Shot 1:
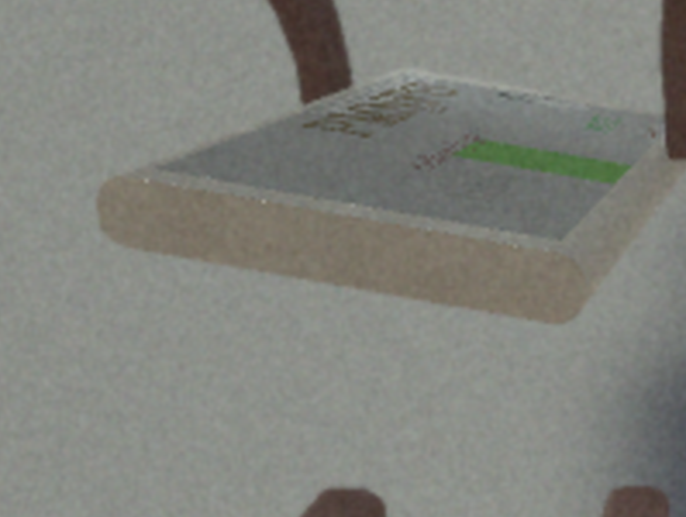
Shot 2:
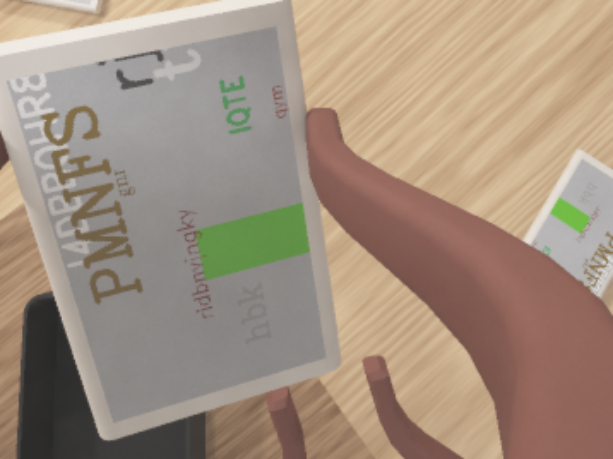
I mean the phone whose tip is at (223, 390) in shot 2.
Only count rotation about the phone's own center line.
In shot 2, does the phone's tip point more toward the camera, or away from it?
away

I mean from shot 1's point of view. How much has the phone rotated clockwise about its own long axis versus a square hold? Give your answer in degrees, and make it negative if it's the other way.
13

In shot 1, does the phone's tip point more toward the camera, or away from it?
toward

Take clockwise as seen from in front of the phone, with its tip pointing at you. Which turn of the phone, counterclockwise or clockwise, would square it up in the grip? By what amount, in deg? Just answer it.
counterclockwise, 13°
